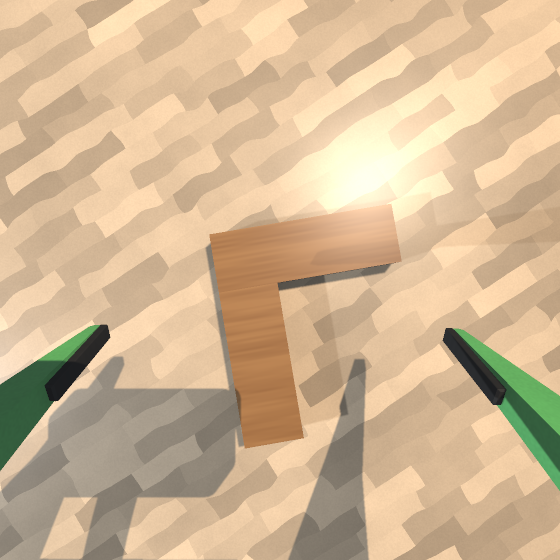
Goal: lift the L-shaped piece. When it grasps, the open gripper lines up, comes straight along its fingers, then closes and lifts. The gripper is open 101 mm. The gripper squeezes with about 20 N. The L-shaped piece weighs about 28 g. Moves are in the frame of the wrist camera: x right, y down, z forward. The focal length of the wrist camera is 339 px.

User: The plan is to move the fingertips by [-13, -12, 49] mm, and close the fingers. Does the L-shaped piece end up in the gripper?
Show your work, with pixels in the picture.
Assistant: Open fingertips: [135, 287] and [361, 289]
Their height above the table: 5 mm
Way in: clear.
The fingers overlap it by 10 mm from their tips.
Width at the pads: 26 mm
Once gripped, the pads press on it about 10° from head-on.
Weight: about 28 g
Center of mass: [285, 300]
The pads can hold that.
Answer: Yes
